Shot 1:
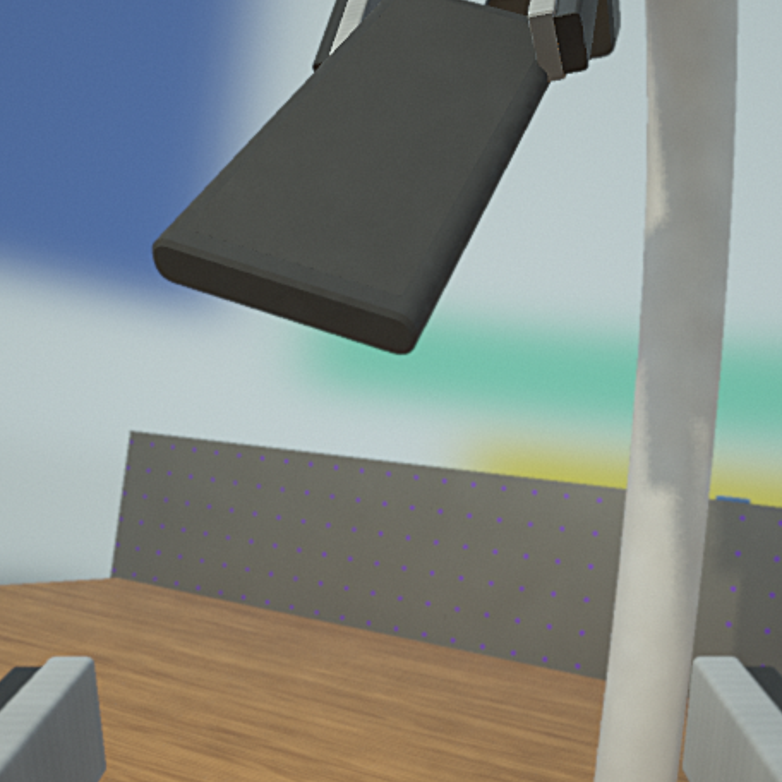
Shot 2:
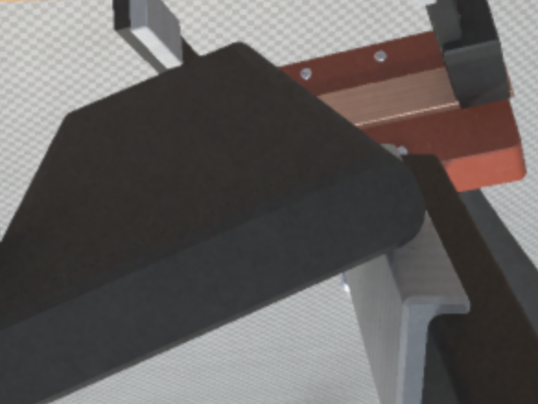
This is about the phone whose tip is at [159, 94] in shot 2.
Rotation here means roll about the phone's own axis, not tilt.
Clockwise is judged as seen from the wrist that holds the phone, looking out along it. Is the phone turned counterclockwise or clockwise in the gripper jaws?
Counterclockwise
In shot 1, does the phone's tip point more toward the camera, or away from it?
Toward
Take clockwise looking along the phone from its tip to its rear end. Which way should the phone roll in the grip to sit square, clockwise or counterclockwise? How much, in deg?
Counterclockwise, 23°
